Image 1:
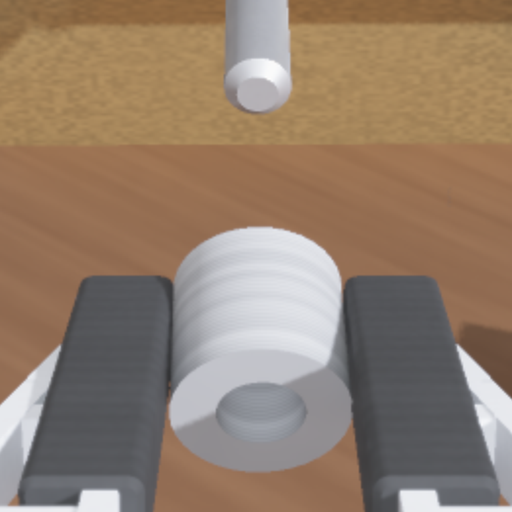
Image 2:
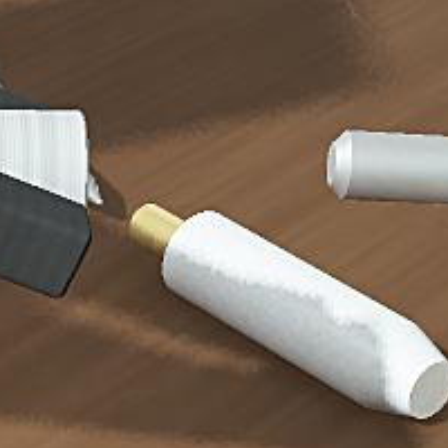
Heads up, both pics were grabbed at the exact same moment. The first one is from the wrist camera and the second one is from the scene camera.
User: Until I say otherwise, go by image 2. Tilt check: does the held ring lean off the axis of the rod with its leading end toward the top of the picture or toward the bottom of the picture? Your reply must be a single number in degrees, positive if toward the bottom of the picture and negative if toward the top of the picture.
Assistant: -2
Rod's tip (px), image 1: (257,94)
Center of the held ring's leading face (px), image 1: (257,287)
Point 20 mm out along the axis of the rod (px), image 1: (259,229)
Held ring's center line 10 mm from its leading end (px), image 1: (260,376)
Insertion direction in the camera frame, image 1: [-0.01, -0.62, 0.79]
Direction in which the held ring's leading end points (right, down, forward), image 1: [-0.02, -0.64, 0.76]
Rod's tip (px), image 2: (331,164)
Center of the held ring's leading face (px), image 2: (80,185)
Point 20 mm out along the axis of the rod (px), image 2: (117,151)
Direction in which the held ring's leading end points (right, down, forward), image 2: [1.00, 0.02, 0.01]
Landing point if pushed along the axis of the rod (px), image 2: (324,200)
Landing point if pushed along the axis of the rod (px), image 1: (255,126)
